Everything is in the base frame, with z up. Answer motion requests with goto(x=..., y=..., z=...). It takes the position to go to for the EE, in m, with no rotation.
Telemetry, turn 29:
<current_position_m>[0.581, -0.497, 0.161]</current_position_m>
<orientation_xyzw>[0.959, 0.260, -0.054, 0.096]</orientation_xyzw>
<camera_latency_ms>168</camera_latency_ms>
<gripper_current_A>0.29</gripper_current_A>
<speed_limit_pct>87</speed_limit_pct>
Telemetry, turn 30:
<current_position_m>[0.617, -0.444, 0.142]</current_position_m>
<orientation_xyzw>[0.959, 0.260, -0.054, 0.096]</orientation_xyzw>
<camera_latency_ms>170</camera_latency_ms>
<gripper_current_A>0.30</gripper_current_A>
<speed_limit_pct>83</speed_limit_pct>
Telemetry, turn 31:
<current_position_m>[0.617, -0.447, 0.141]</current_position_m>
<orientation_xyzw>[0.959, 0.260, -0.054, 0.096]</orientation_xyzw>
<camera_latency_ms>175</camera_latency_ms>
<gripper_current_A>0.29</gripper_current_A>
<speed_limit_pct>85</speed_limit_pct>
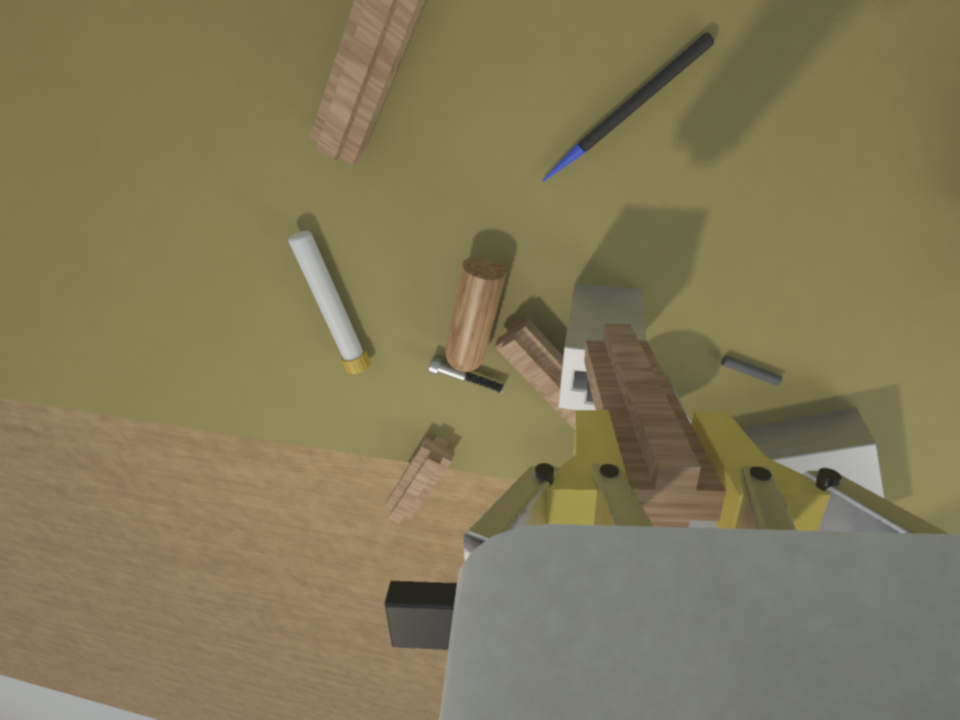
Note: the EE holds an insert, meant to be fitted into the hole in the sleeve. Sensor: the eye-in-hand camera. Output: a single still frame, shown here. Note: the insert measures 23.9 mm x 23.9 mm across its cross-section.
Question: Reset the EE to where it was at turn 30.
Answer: goto(x=0.617, y=-0.444, z=0.142)
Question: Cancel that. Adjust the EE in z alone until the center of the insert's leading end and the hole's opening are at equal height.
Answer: goto(x=0.617, y=-0.447, z=0.121)
